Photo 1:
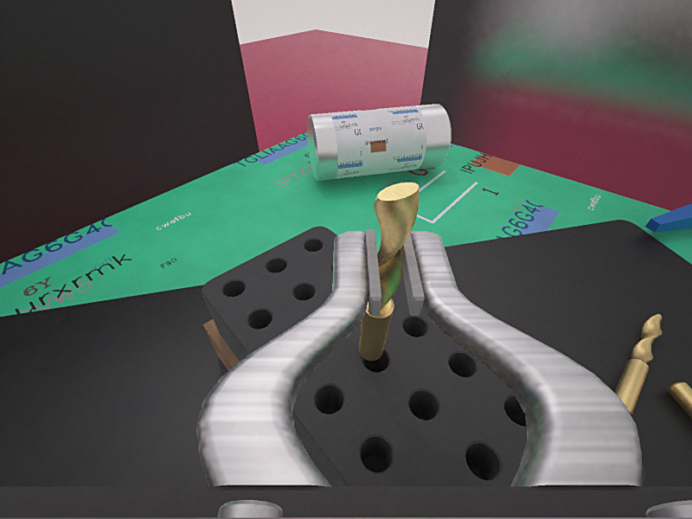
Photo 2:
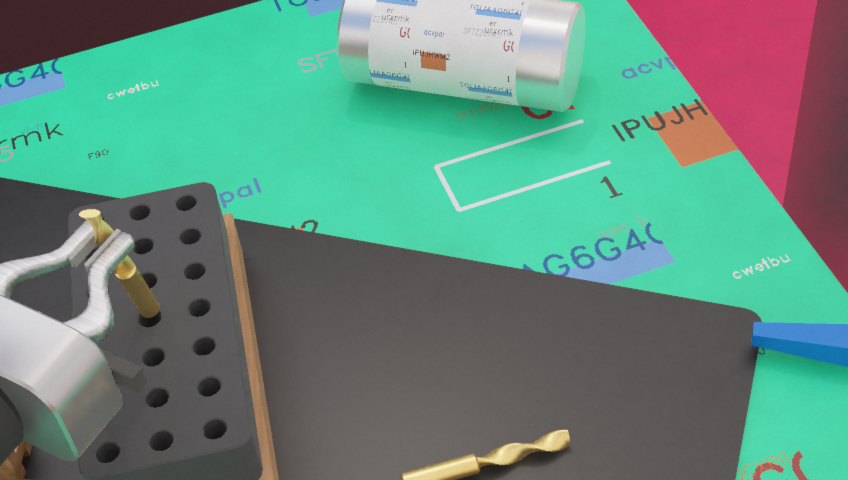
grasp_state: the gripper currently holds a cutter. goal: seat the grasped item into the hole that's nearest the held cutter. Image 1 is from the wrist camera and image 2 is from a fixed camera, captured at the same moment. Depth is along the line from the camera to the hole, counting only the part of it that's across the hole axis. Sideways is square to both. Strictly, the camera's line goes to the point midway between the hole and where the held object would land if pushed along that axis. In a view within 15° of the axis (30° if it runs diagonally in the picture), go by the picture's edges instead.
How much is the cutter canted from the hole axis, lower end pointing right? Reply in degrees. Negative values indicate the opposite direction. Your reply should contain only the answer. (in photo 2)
7
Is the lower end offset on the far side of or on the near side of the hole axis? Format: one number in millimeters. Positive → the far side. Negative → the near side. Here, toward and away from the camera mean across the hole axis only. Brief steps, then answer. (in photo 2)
Photo 2: lower end at (150, 310), hole at (149, 317)
Photo 1: lower end at (370, 350), hole at (376, 359)
Let g be the gap along the axis, d the offset away from photo 2's camera, and s the offset to the right in photo 2
s ≈ 1.5 mm
In photo 2 it looks 2.9 mm out along the axis: 0.66 g + 0.75 d = 2.9
In photo 1 it looks -2.2 mm across the axis (right is positive): -0.88 d + 0.47 s = -2.2
Solving: g = 0.6 mm, d = 3.3 mm
Answer: 3.3
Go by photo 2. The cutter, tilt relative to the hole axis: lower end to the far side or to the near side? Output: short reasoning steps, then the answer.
If it were straight, the cutter would be seen about 42° from end-on
It's seen about 36° from end-on
Its tail end leans 42 - 36 = 6° to the near side, so its lower end points to the far side
Answer: far side
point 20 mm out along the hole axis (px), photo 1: (379, 325)
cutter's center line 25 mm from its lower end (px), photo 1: (376, 316)
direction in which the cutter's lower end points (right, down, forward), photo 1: [-0.01, 0.61, 0.79]
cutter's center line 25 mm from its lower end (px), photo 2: (131, 279)
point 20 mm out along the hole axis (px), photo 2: (138, 287)
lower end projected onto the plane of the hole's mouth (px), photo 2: (151, 311)
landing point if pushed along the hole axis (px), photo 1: (370, 351)
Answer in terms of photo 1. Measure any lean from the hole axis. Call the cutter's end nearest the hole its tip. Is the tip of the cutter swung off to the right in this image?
No.
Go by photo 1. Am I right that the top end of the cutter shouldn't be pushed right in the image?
Yes
